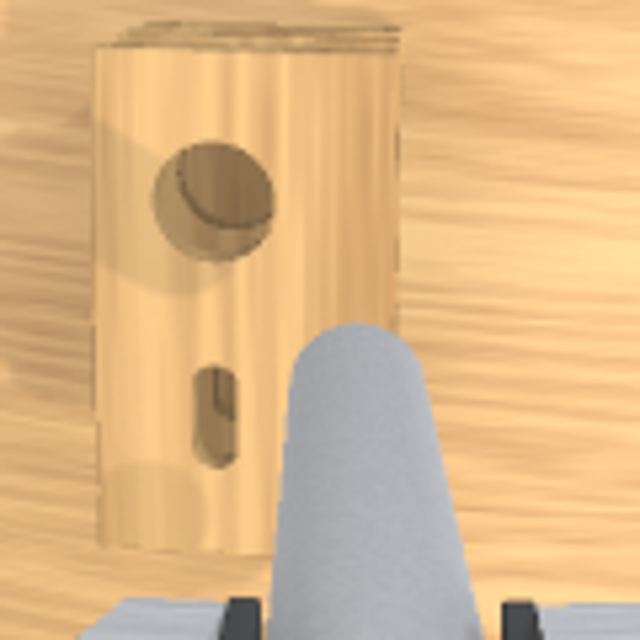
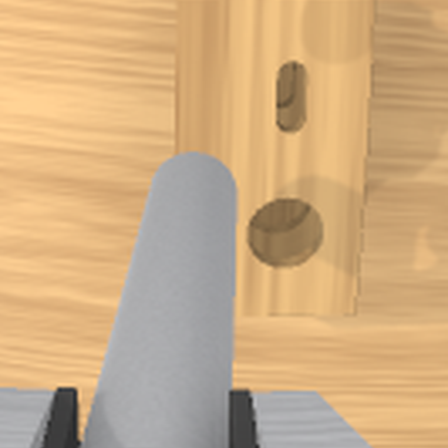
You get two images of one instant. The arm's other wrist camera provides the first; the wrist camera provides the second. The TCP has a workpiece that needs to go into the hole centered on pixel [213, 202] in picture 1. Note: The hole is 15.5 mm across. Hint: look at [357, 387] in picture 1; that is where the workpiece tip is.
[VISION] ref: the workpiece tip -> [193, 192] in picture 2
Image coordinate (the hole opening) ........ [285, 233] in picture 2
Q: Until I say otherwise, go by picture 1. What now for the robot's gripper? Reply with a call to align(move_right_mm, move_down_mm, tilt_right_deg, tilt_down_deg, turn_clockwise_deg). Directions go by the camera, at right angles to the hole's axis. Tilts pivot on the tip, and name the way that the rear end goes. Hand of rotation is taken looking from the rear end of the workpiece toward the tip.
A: align(-18.7, -16.8, -4, 2, 0)
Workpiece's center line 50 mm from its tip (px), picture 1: [368, 561]
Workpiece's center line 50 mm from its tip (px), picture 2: [172, 337]
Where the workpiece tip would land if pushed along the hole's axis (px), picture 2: [192, 156]
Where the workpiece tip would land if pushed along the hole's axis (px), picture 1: [364, 334]
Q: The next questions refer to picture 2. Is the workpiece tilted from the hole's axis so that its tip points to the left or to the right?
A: Right
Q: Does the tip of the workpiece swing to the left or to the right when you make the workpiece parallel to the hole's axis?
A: Left
